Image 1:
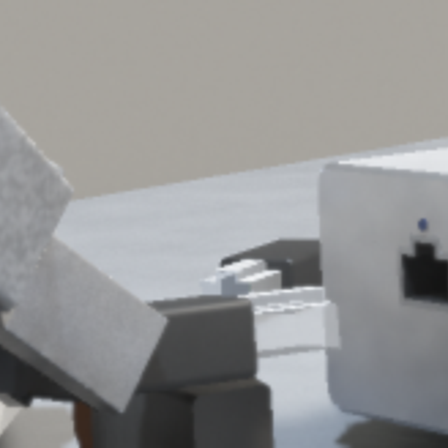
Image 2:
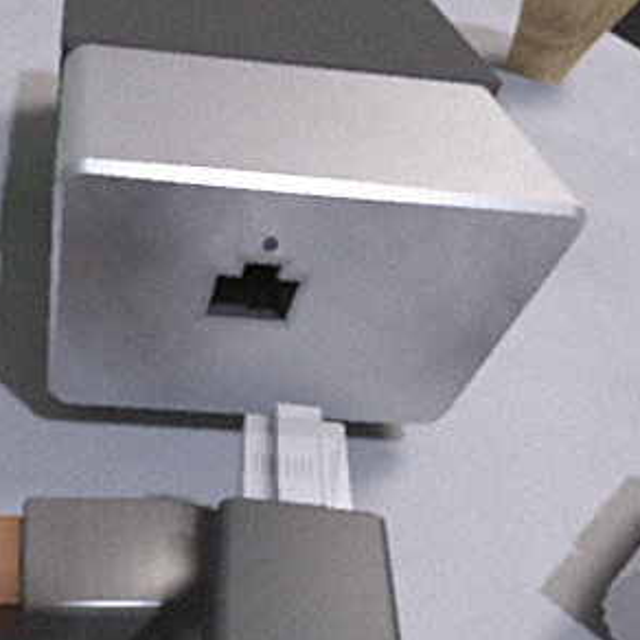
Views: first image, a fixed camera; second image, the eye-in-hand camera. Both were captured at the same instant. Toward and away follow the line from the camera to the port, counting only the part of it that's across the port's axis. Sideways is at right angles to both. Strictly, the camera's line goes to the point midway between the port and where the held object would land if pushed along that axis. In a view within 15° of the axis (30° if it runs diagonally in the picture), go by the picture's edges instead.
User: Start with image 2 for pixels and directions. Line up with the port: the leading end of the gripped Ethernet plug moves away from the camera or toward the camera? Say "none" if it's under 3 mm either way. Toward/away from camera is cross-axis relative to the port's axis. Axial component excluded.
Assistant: toward

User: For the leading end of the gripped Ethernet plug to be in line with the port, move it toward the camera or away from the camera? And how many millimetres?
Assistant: toward, 4.4 mm

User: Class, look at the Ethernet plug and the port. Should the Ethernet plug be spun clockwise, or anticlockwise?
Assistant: clockwise

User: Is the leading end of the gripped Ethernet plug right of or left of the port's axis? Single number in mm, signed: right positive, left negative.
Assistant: 0.5

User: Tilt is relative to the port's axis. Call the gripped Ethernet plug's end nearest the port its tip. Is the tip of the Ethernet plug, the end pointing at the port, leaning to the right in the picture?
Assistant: Yes

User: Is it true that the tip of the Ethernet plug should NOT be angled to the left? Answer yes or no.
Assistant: no

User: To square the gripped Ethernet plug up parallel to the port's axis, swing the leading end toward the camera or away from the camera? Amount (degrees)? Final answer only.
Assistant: toward, 4°

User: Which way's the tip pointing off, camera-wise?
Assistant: Away from the camera.
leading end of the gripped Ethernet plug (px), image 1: [321, 323]
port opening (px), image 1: [426, 279]
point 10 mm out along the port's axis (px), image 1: [376, 287]
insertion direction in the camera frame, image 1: [0.82, -0.03, 0.58]
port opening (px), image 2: [252, 298]
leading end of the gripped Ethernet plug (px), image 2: [288, 435]
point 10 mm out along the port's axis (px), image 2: [263, 345]
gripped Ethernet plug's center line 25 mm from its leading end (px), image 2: [293, 612]
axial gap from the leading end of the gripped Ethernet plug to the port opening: 22.5 mm
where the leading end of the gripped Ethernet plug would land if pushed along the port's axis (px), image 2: [261, 320]
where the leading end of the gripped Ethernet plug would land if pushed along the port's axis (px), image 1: [437, 304]

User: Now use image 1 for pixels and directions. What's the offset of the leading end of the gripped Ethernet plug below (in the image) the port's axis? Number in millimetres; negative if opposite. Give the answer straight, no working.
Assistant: 4.1
